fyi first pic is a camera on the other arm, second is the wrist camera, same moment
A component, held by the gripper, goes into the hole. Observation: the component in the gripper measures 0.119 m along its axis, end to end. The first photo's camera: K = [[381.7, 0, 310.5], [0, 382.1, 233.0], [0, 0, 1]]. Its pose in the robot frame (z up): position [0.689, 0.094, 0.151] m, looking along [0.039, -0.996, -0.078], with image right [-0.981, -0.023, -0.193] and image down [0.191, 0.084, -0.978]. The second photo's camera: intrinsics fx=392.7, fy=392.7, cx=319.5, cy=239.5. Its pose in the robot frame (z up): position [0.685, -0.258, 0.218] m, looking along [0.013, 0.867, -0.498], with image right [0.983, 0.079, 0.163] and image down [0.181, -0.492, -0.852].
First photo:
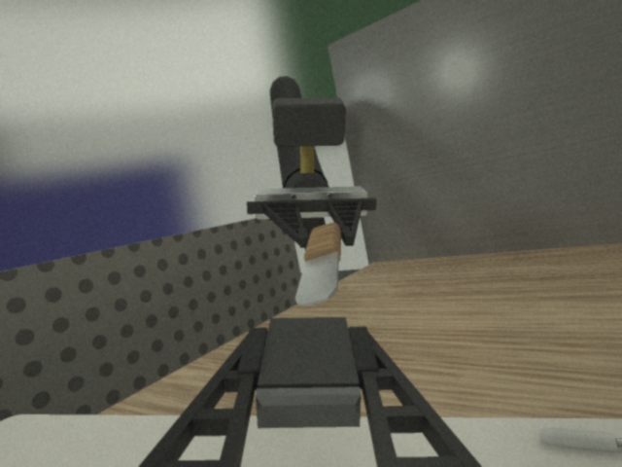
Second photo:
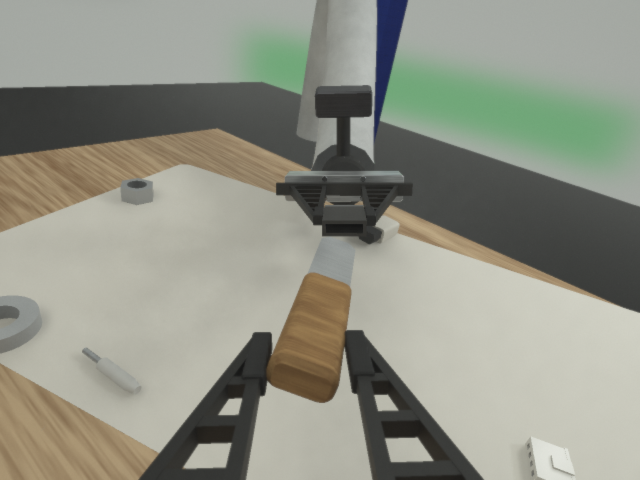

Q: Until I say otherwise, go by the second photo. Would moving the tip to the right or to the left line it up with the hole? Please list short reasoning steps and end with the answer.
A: Tip at (339, 240), hole at (344, 228)
Gap along the axis ≈ 23.3 mm
Pushed straight in, it lands at (339, 229)
Its miss has a component of 4.8 px to the left
Scale that way ≈ 1.62 px/mm
Offset = 4.8 / 1.62 = 3.0 mm
=> right
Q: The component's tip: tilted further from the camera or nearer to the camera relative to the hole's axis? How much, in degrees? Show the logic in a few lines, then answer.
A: If it were straight, the component would be seen about 18° from end-on
It's seen about 20° from end-on
Its tail end leans 20 - 18 = 2° further from the camera, so its tip points nearer to the camera
=> nearer, 2 degrees
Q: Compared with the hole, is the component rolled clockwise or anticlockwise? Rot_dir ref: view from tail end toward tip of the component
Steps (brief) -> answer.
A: Across its tip, its midline runs from (329, 237) to (348, 244)
Matched to the hole, that would run from (329, 240) to (349, 241)
So it's rolled about 18° clockwise
=> clockwise
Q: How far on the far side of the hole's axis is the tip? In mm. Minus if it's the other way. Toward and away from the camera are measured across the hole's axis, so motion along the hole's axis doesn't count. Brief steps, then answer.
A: The second photo: tip at (339, 240), hole at (344, 228)
The first photo: tip at (315, 302), hole at (308, 330)
Let g be the gap along the axis, d the offset away from the second photo's camera, and s the offset to the right in the second photo
s ≈ -3.0 mm
In the second photo it looks 6.9 mm out along the axis: 0.29 g + 0.96 d + 0.02 s = 6.9
In the first photo it looks 11.5 mm out along the axis: 0.5 g - 0.86 d = 11.5
Solving: g = 23.3 mm, d = 0.2 mm
=> 0.2
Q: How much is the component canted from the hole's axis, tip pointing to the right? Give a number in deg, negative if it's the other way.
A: 5
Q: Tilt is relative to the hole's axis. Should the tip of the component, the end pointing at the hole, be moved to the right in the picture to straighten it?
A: No
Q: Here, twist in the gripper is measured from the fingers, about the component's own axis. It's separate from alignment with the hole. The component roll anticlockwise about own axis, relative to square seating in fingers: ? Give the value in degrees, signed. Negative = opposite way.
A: -18
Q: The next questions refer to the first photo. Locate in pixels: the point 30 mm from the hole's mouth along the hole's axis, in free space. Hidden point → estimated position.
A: (308, 294)
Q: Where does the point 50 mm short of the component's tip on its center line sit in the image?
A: (321, 263)
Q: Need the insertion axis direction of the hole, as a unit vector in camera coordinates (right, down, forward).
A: [0.01, 0.28, -0.96]
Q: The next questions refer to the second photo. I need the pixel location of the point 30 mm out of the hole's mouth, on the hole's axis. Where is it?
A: (344, 244)
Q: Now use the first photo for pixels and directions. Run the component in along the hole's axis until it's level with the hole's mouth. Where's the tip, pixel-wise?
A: (316, 331)
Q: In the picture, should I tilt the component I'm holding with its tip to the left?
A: No
